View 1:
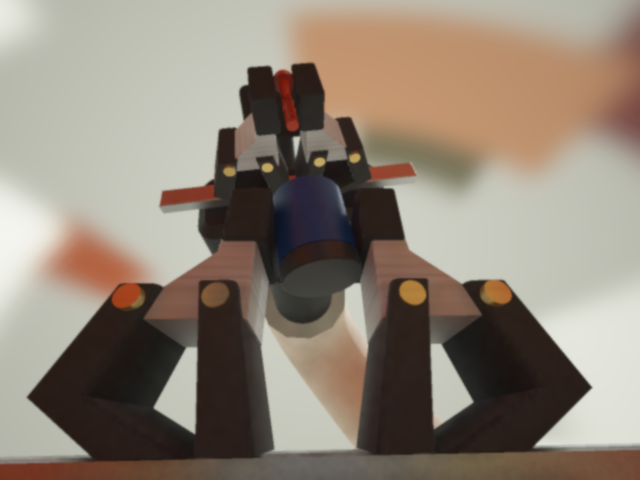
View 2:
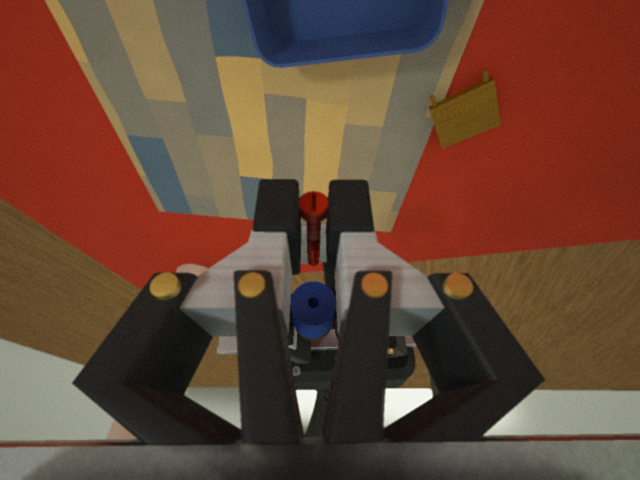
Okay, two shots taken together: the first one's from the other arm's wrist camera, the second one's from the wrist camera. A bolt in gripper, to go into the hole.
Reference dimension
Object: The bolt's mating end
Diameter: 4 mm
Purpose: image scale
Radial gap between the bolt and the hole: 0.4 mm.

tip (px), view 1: [292, 126]
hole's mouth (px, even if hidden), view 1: [306, 201]
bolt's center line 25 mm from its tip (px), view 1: [284, 85]
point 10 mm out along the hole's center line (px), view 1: [301, 175]
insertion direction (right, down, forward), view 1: [0.17, 0.81, -0.55]
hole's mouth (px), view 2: [313, 302]
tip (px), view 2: [313, 261]
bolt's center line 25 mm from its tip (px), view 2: [313, 213]
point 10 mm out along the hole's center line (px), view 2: [313, 293]
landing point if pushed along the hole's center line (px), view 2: [313, 295]
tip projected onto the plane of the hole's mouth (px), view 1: [306, 193]
